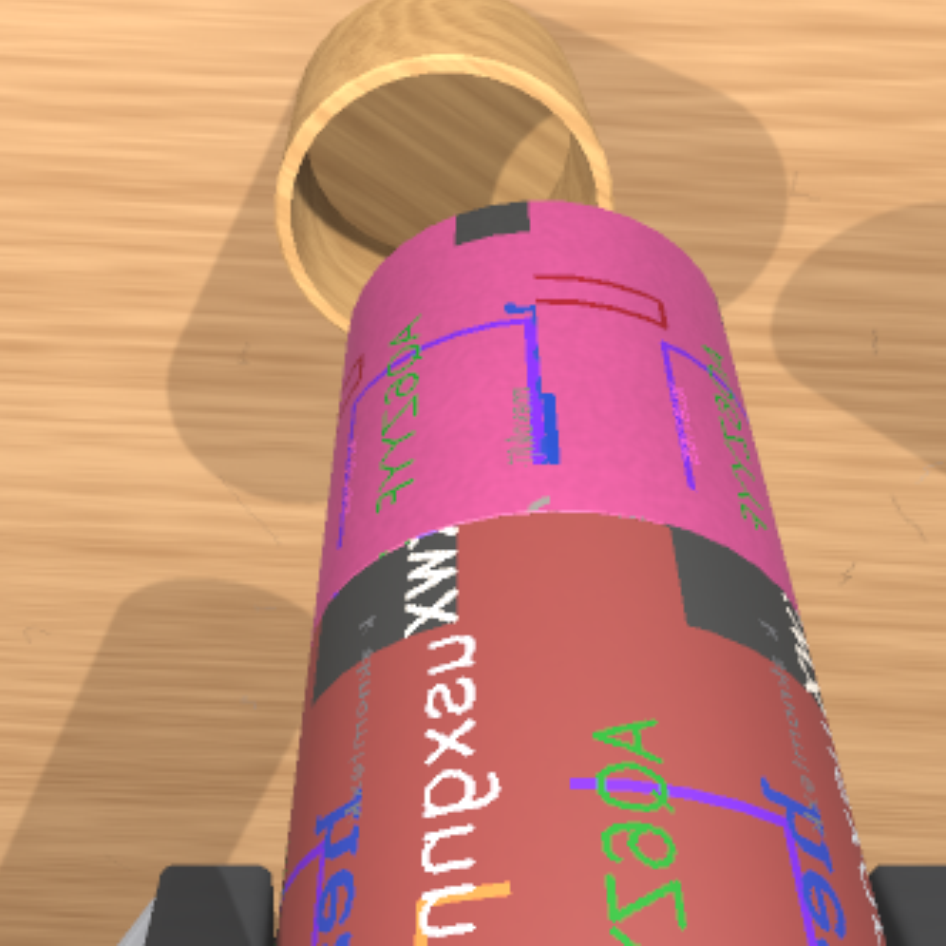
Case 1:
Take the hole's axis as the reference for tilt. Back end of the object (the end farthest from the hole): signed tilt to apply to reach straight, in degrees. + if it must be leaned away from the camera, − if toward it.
-9°
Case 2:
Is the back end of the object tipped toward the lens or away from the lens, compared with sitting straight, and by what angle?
Away from the lens, 9°
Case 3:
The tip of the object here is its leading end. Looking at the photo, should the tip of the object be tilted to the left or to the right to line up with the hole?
To the left.
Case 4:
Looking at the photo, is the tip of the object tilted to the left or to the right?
To the right.
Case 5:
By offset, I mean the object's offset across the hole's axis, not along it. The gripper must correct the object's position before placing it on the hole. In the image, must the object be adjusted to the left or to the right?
To the left
